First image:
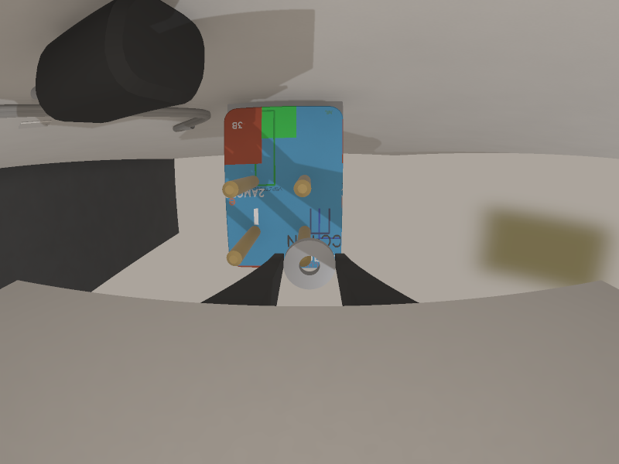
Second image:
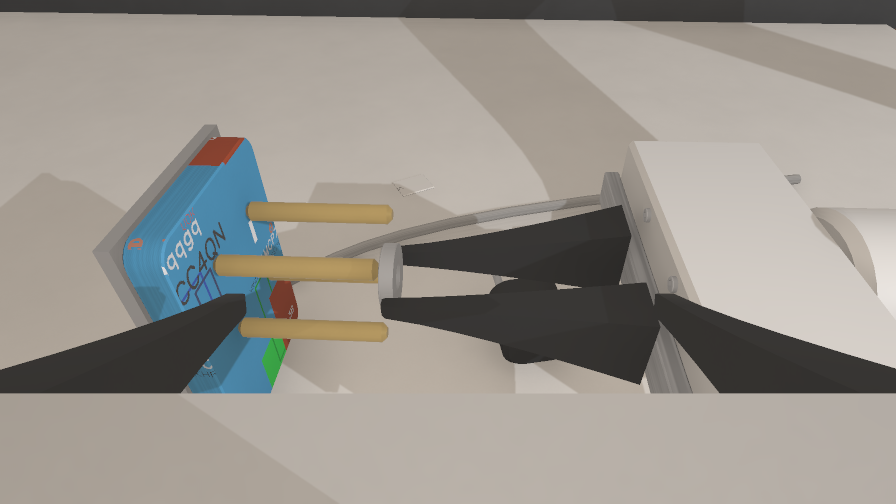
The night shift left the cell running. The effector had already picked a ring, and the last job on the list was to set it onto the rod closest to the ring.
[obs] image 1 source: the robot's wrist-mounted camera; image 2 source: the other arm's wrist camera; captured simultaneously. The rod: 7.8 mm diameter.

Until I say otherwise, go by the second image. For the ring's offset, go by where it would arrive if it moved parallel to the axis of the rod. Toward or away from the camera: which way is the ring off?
Toward the camera
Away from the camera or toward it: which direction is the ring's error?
Toward the camera.
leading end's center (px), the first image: (309, 262)
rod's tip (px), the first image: (302, 260)
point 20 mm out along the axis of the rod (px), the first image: (301, 276)
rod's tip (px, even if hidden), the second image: (379, 269)
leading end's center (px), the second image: (384, 276)
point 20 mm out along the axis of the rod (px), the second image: (436, 271)
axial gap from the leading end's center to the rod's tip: 2.2 mm
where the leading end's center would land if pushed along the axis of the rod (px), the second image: (377, 275)
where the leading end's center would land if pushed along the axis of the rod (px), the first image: (309, 260)
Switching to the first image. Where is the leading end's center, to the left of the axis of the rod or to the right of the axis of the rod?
right
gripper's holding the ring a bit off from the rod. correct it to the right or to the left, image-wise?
to the left
